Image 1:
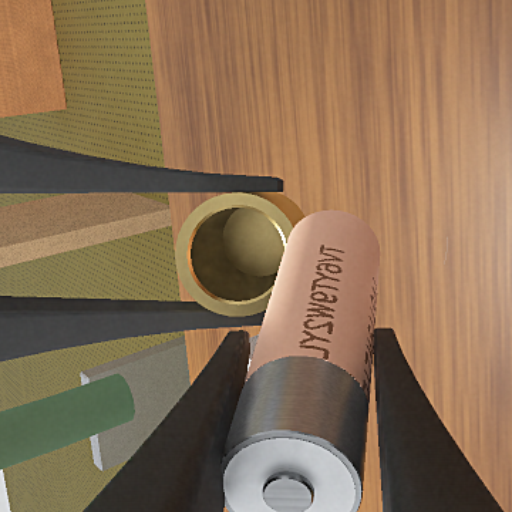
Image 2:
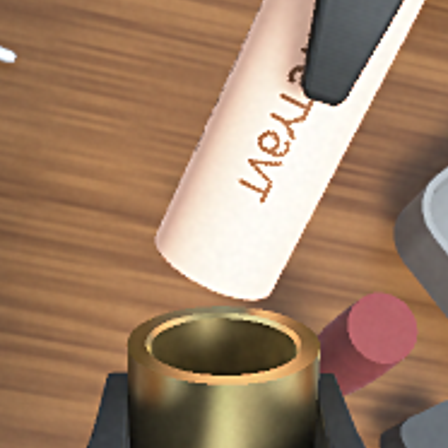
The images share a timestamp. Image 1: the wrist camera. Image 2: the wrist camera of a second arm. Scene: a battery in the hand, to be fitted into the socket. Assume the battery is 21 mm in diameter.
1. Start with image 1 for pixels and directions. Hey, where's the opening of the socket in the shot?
(237, 254)
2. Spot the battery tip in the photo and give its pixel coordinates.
(333, 251)
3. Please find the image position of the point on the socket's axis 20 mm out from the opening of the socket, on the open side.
(223, 264)
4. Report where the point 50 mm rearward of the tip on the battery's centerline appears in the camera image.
(306, 397)
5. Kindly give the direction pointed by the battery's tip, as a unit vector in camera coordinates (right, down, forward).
[0.06, -0.42, 0.90]
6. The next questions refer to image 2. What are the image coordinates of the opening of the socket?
(223, 342)
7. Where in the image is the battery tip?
(213, 264)
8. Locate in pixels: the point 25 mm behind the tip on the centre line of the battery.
(280, 128)
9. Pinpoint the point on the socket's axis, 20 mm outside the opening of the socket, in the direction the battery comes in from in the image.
(225, 211)
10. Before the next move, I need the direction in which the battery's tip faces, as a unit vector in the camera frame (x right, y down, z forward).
[-0.40, 0.79, 0.47]
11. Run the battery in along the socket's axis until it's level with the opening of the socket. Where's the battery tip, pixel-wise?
(212, 288)
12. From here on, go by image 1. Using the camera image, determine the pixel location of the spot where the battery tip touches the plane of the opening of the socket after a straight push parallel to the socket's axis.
(333, 249)
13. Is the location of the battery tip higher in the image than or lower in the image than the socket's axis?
Higher
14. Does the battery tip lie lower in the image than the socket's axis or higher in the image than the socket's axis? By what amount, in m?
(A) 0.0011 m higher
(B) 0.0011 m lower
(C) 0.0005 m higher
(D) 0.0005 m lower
A
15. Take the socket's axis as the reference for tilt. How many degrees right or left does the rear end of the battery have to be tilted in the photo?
4° right.
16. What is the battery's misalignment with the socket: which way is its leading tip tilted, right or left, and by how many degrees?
Right, 4 degrees
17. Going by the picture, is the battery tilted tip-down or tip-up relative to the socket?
tip-up
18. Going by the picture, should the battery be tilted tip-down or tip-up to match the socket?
tip-down
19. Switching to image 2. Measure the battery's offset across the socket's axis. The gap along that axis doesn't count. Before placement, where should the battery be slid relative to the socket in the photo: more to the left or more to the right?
It should be slid more to the right.
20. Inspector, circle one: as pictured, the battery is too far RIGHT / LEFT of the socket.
Left
